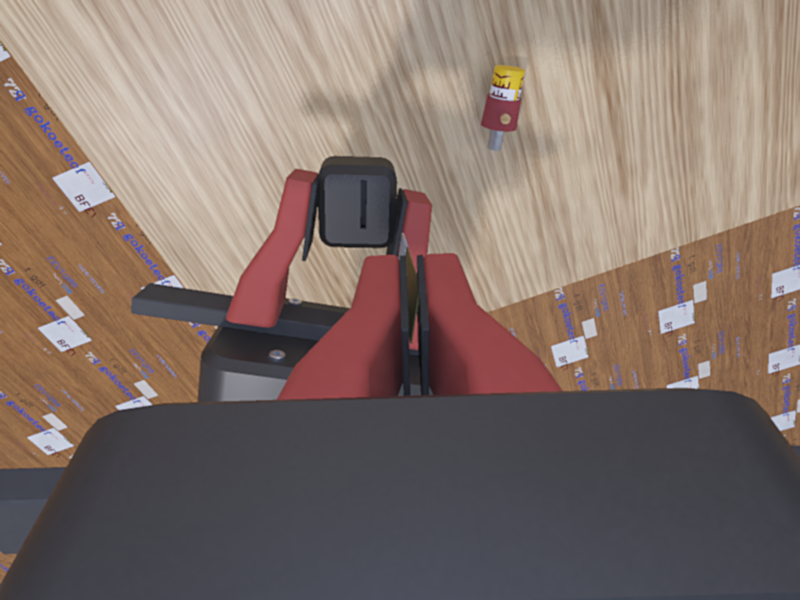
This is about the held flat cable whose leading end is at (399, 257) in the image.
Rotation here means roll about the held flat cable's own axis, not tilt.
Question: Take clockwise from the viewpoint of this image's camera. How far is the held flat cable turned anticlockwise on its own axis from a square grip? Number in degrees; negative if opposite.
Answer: -8.9
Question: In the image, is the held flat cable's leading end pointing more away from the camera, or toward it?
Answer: Away
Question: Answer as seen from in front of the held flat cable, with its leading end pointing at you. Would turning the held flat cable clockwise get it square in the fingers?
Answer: Yes
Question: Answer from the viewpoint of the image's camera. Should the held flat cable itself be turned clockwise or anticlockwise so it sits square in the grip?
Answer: Anticlockwise
